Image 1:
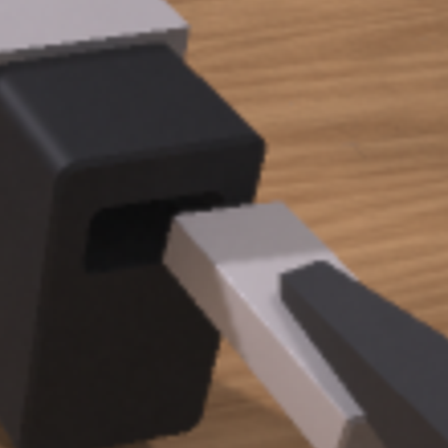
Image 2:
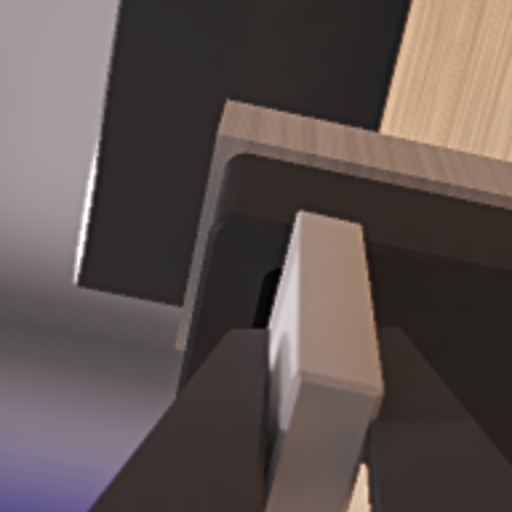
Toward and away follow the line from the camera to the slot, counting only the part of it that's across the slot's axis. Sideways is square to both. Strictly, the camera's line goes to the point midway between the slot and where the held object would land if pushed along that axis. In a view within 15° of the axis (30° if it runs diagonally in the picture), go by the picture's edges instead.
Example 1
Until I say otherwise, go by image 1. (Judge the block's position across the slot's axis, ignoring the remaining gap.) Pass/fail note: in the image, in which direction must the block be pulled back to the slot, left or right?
Left

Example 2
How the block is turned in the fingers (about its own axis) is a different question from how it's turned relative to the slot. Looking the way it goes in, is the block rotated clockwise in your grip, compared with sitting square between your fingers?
Yes

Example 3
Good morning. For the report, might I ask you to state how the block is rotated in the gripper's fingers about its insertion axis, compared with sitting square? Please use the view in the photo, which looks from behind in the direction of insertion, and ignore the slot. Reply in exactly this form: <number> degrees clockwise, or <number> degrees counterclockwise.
14 degrees clockwise

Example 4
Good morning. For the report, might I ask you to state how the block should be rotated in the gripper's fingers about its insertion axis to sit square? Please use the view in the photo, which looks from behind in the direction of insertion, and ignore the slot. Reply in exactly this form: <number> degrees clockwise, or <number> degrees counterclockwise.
14 degrees counterclockwise

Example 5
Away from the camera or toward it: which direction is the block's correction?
Toward the camera.

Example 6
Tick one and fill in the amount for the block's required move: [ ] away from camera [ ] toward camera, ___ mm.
Toward camera, 8.0 mm

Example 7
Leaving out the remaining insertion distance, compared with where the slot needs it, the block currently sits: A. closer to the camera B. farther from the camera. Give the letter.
B
